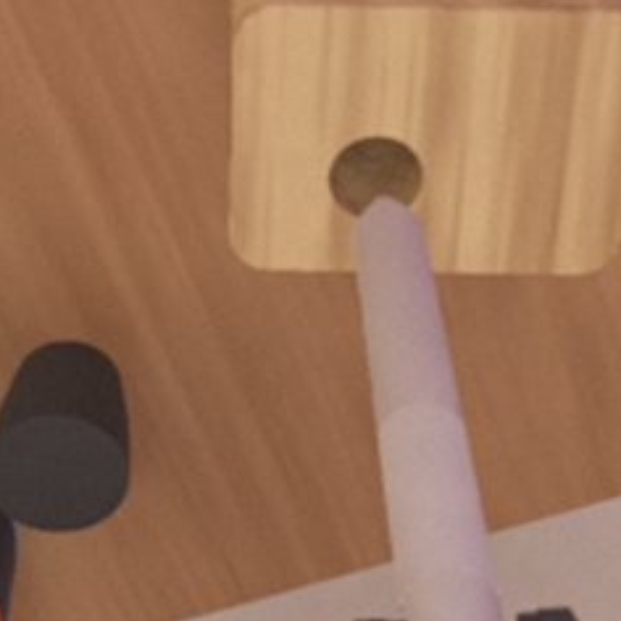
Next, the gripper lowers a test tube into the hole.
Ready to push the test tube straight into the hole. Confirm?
Yes. It's lined up and straight, so slide it straight in.
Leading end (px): [383, 202]
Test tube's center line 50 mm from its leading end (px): [425, 456]
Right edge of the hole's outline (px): [423, 170]
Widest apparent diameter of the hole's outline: 96 px
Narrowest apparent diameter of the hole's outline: 83 px
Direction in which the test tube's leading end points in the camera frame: [0.00, -0.47, 0.88]
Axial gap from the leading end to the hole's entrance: 8 mm
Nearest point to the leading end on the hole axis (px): [380, 209]
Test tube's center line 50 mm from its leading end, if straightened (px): [424, 455]
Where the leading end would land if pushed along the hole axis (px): [377, 171]
